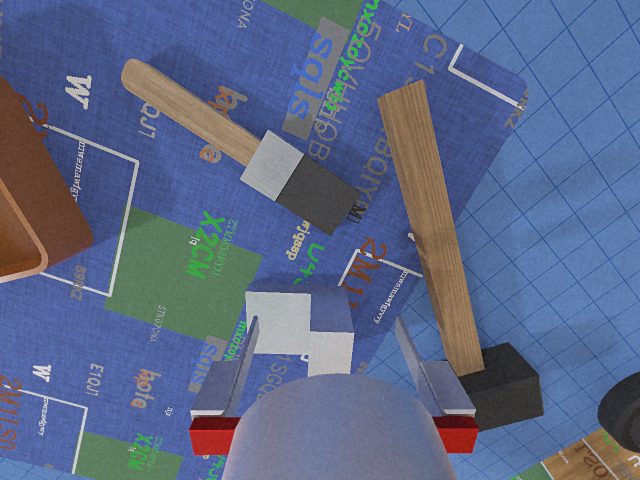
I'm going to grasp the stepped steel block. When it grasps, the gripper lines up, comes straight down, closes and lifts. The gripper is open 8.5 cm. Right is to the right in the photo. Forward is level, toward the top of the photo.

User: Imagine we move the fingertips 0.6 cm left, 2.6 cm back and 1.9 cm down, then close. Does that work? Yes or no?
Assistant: Yes
